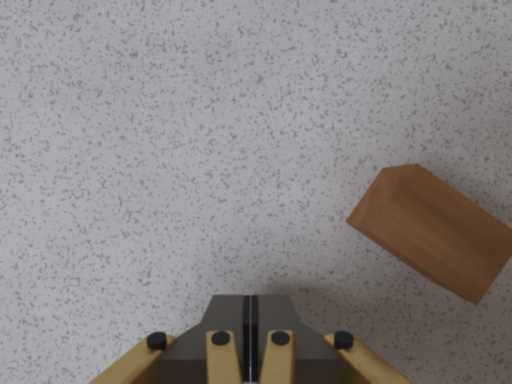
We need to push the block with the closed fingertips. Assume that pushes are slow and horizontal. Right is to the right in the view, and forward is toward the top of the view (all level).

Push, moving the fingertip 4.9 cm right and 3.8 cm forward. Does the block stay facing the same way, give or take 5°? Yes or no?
No
